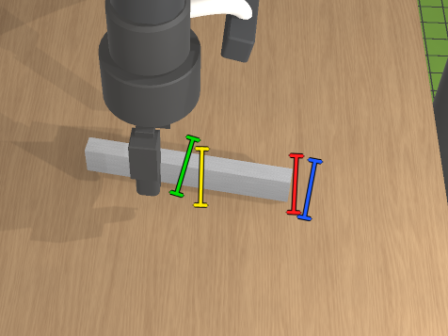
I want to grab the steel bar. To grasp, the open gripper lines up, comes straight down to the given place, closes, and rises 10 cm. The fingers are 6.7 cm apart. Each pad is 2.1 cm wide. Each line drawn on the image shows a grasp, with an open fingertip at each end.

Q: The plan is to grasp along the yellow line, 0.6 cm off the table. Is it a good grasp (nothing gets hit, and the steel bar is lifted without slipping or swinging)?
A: Yes
